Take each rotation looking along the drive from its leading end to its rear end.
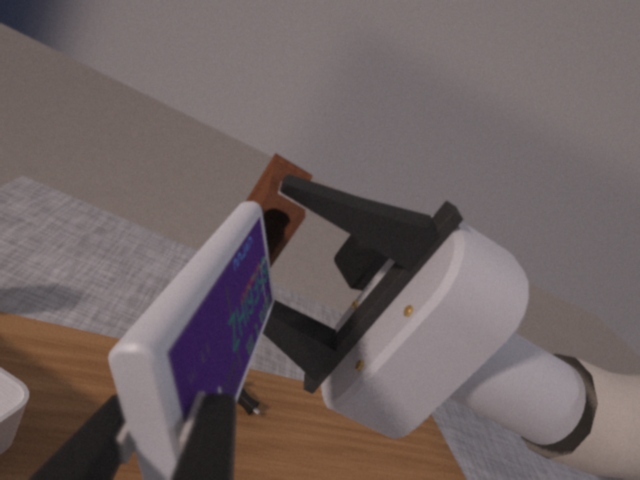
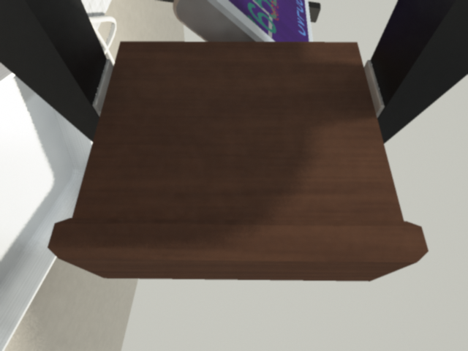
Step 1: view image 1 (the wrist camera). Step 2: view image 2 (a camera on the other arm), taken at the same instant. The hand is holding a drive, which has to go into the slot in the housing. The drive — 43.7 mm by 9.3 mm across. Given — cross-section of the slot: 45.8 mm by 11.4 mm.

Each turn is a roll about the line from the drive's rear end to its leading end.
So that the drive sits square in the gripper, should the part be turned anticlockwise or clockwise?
Anticlockwise
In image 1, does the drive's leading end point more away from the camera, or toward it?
Away
